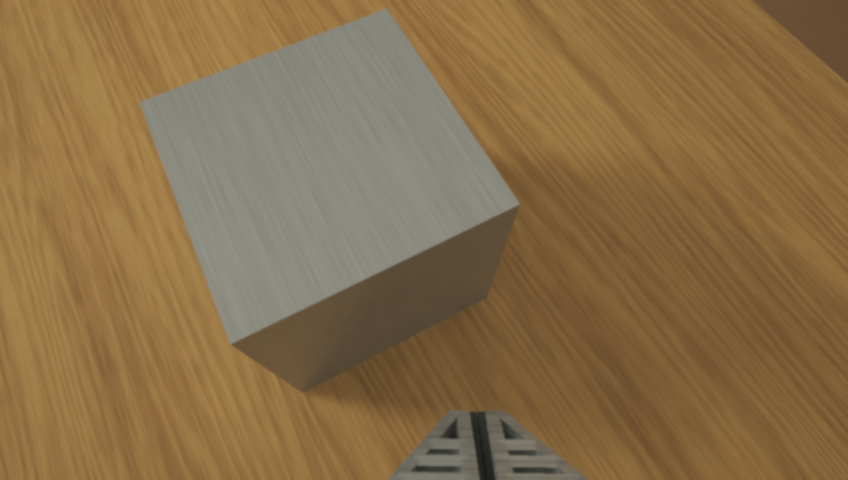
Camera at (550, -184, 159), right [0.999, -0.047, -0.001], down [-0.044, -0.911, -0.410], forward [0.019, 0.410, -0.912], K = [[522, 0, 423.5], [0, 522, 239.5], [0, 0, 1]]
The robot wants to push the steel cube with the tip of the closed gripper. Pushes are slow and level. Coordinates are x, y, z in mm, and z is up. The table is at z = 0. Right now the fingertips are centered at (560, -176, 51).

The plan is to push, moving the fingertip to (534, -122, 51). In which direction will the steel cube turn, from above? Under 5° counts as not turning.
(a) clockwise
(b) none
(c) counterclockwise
b

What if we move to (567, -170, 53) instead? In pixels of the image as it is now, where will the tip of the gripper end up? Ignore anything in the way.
(506, 394)

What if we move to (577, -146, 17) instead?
(513, 322)

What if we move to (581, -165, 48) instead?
(567, 372)
